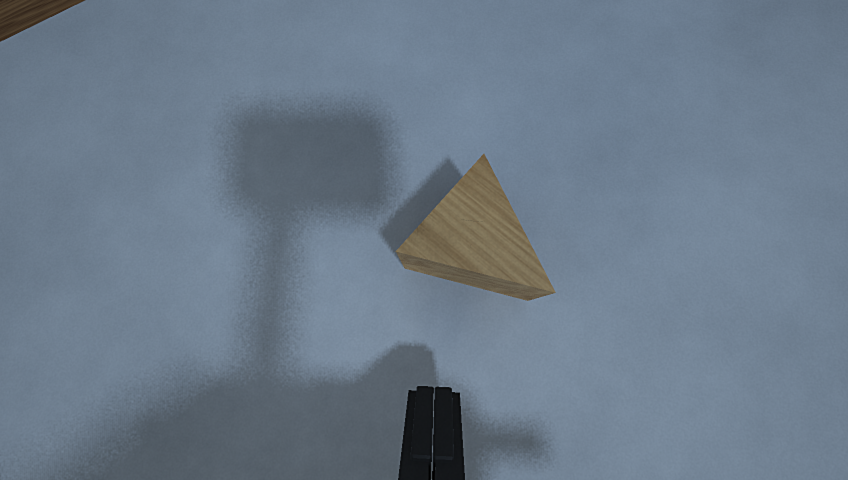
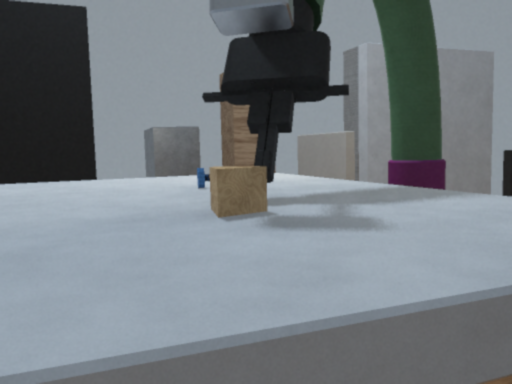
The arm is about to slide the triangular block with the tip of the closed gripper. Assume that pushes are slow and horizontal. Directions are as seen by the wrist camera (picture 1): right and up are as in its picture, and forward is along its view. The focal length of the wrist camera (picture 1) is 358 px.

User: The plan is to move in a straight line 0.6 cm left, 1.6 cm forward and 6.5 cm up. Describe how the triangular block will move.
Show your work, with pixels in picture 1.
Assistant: The push goes from [433, 405] to [414, 193].
In picture 1, it goes mostly up.
The center of mass is at [472, 242].
The push's line passes left of the center of mass.
Pushing up, left of the center of mass, turns it clockwise.
Answer: It slides, and turns clockwise by about 55° (seen from above).
